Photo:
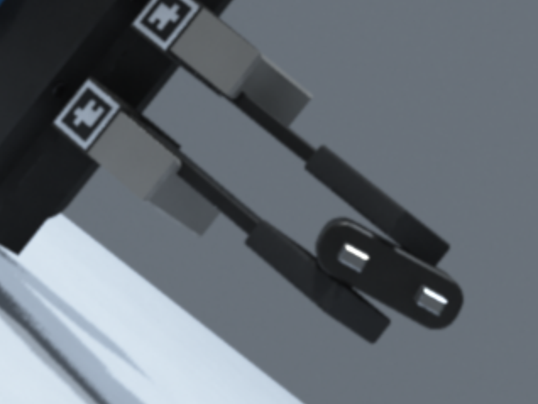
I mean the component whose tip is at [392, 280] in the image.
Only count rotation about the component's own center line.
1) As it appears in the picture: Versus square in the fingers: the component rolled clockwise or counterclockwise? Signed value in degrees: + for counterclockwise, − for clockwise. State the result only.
9
